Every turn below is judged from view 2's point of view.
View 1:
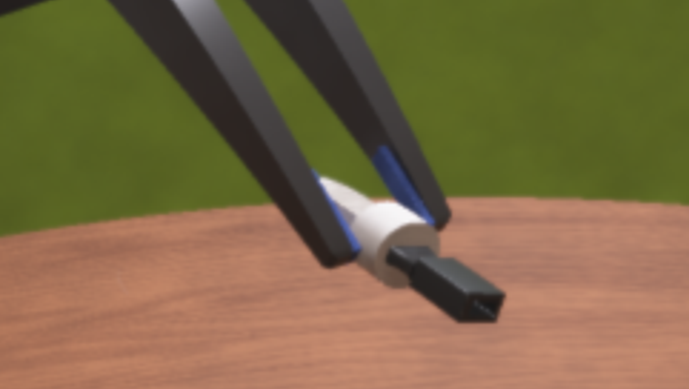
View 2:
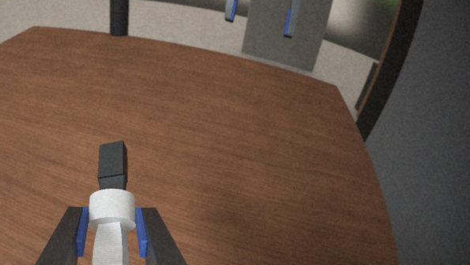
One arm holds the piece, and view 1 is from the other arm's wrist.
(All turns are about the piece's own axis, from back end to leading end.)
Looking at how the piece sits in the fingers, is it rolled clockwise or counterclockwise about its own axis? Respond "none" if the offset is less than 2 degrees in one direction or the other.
Counterclockwise

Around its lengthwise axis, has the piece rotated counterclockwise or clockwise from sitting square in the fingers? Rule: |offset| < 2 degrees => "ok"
Counterclockwise
